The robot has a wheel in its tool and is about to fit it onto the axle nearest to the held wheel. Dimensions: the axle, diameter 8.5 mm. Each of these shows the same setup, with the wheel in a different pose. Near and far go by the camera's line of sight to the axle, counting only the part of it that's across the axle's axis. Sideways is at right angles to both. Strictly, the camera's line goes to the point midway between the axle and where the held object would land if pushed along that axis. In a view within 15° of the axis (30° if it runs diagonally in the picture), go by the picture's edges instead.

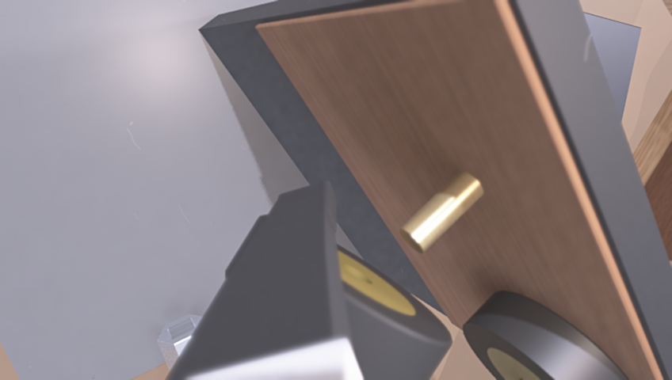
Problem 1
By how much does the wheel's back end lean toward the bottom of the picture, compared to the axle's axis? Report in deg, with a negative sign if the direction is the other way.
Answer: +13
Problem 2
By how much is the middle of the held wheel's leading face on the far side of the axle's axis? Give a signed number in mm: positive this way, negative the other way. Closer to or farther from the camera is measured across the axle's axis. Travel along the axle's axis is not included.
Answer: +0.8
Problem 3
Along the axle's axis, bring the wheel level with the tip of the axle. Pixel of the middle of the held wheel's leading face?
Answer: [400, 231]
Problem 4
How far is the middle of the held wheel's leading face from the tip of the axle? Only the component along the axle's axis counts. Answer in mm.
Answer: 15.8 mm

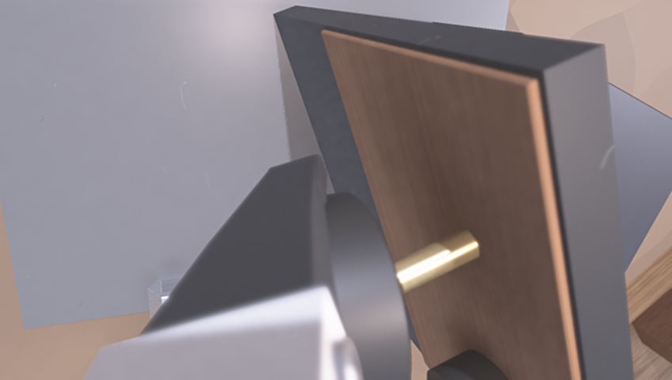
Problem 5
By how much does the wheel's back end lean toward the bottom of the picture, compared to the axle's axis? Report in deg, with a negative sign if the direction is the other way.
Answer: -13
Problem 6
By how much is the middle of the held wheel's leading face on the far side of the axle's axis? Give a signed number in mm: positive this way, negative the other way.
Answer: -1.5
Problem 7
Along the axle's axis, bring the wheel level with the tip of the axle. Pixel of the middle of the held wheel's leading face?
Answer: [399, 282]
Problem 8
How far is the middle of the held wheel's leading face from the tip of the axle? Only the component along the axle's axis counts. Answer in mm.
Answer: 10.3 mm

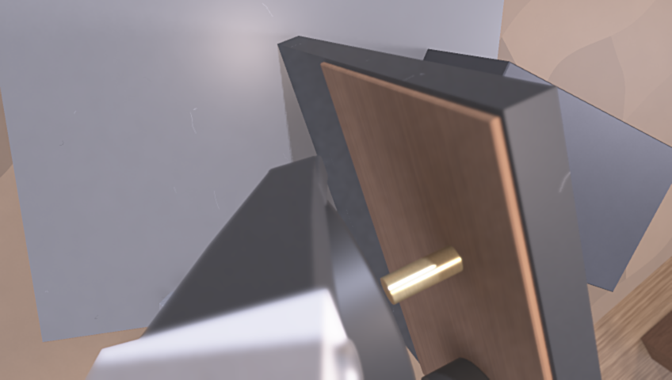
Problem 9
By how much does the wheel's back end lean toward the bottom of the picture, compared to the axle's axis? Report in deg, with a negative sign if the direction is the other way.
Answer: 0
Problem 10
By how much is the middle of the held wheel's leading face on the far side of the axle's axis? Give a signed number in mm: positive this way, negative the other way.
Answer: -18.6
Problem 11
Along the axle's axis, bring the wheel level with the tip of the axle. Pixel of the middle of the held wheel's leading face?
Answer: [395, 277]
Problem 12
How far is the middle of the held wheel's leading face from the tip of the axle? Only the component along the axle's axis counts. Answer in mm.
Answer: 9.7 mm

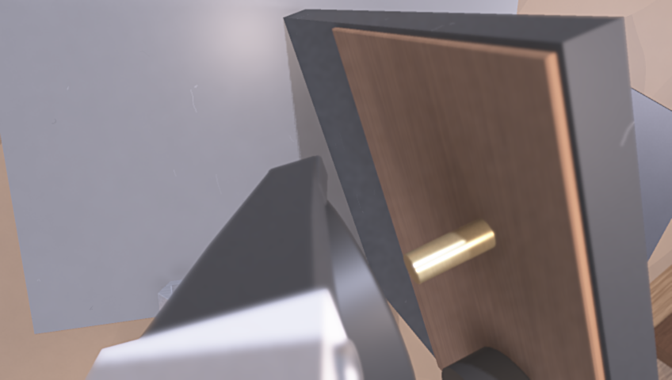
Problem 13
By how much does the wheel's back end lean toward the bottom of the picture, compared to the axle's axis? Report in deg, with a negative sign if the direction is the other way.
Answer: 0
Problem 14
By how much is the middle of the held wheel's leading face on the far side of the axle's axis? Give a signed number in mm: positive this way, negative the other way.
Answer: 0.0
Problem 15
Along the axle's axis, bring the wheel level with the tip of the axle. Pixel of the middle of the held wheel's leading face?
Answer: [411, 269]
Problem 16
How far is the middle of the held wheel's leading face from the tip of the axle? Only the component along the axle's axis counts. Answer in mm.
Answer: 14.4 mm

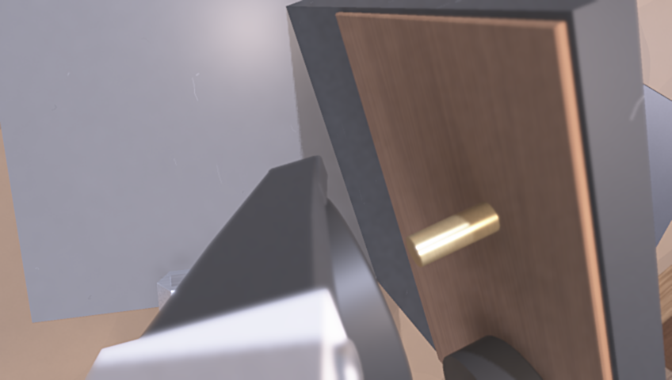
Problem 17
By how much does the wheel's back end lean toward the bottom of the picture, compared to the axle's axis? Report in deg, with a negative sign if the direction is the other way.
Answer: -1
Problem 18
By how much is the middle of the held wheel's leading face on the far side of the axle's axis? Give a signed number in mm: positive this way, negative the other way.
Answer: +3.4
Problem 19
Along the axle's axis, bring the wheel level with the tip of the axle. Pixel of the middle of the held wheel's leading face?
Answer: [417, 267]
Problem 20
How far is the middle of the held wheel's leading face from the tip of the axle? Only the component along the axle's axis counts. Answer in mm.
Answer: 16.4 mm

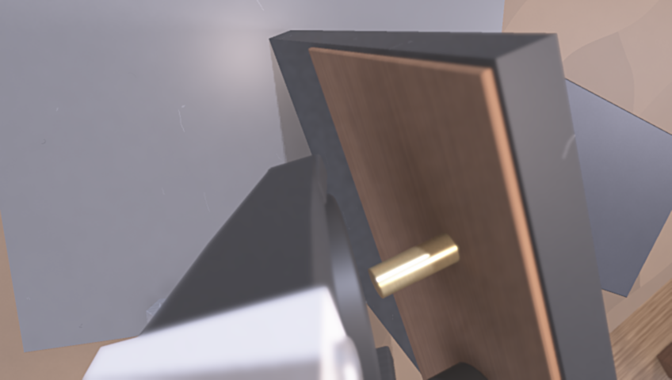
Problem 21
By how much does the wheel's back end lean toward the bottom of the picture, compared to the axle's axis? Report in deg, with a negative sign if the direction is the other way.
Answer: -13
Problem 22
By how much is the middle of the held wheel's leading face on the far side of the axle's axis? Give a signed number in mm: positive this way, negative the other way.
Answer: -2.5
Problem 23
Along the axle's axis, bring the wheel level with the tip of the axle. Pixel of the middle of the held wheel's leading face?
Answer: [380, 289]
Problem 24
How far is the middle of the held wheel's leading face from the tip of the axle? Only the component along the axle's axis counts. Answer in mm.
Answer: 7.3 mm

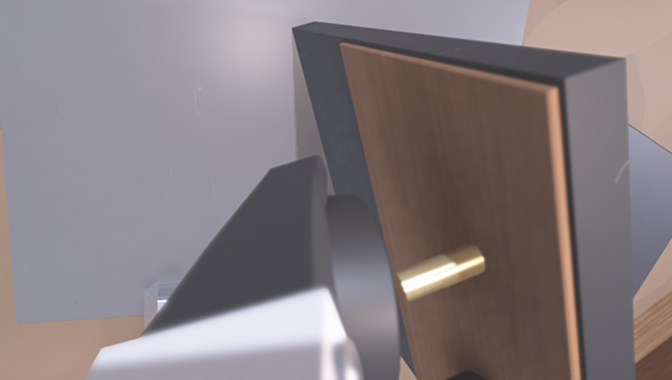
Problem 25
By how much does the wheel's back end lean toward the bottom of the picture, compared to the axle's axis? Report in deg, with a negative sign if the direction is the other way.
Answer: -14
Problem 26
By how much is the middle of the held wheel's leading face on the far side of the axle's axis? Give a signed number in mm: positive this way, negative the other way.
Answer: -0.3
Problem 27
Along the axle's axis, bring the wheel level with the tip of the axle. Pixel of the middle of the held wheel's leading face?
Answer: [400, 288]
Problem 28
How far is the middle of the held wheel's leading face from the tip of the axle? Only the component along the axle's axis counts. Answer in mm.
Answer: 11.1 mm

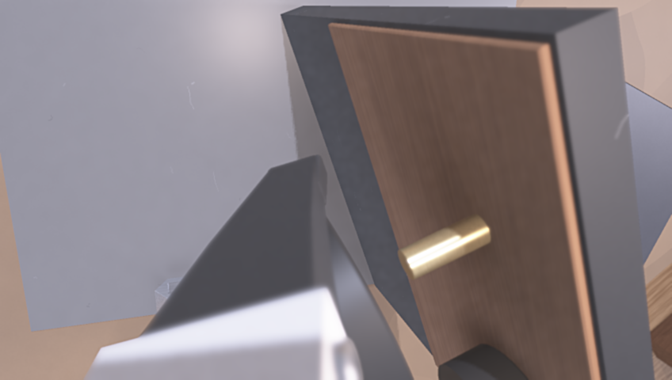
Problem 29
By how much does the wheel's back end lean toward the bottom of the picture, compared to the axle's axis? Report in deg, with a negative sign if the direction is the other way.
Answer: +3
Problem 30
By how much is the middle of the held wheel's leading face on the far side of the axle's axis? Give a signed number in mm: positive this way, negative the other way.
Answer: +0.7
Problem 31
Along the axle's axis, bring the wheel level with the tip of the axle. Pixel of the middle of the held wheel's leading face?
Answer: [407, 269]
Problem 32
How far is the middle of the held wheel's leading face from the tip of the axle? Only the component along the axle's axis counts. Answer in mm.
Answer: 13.7 mm
